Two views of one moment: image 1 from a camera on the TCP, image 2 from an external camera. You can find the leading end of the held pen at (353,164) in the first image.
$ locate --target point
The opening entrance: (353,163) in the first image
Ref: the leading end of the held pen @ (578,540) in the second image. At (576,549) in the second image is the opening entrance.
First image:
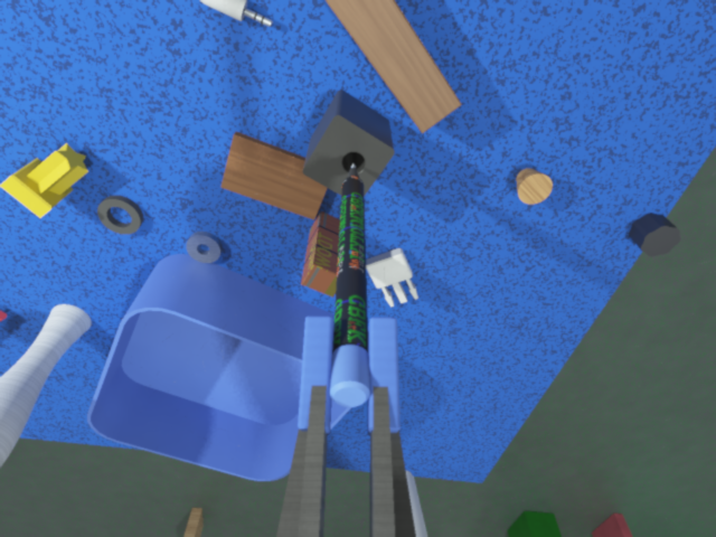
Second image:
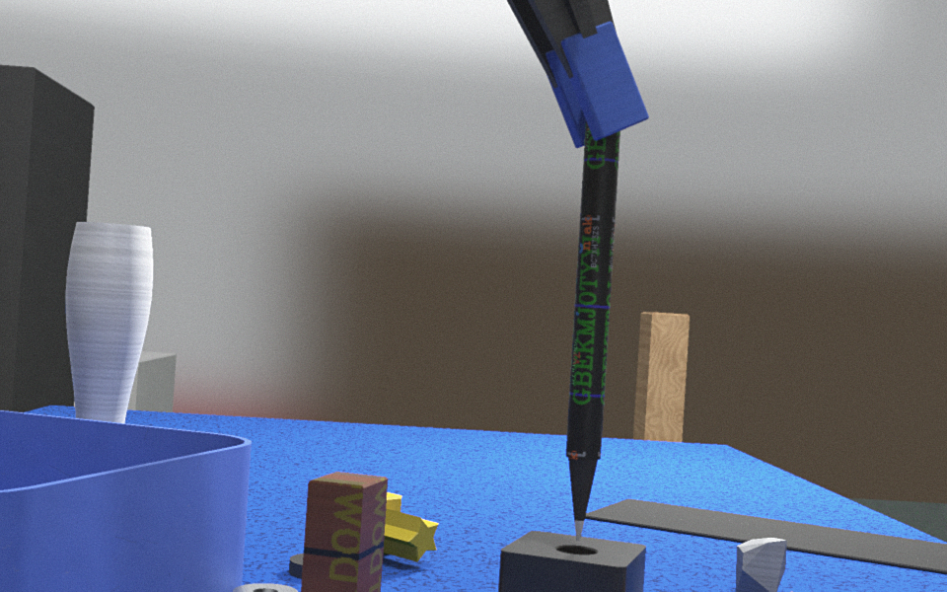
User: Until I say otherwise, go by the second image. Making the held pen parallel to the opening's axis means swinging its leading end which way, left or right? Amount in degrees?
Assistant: 0°
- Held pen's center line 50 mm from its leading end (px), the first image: (352,216)
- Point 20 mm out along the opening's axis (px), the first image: (353,181)
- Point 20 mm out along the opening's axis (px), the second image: (581,478)
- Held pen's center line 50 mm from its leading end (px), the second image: (588,362)
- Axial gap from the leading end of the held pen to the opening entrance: 2.5 mm
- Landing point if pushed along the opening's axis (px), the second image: (577,549)
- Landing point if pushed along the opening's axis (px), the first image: (353,162)
